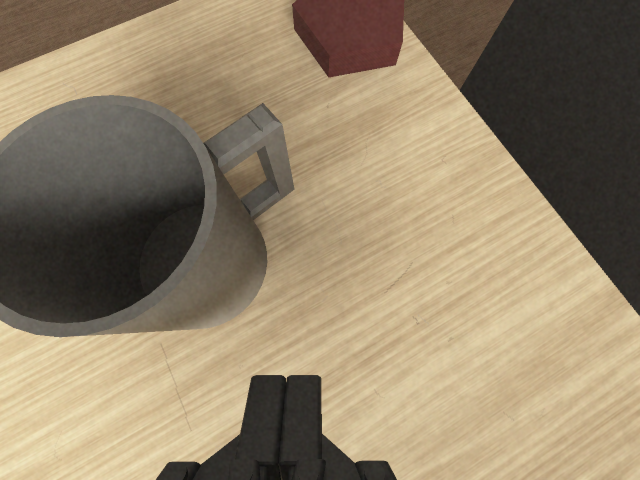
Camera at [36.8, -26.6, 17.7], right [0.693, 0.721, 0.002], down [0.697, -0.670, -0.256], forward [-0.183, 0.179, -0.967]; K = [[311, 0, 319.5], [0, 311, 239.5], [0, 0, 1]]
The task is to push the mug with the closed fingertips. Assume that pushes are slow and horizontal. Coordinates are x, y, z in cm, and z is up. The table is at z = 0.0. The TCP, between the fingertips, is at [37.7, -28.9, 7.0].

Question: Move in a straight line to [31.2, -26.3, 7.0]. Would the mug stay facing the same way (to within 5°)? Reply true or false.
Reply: false

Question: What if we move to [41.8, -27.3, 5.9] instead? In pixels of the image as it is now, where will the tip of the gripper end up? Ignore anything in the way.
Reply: [408, 448]

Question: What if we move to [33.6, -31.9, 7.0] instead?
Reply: [134, 363]

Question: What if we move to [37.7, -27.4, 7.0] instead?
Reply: [320, 359]

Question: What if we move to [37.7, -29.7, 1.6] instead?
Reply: [286, 381]

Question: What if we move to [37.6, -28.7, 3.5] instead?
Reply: [296, 370]

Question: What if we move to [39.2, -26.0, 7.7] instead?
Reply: [388, 367]

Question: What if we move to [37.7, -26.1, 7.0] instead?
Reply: [349, 330]
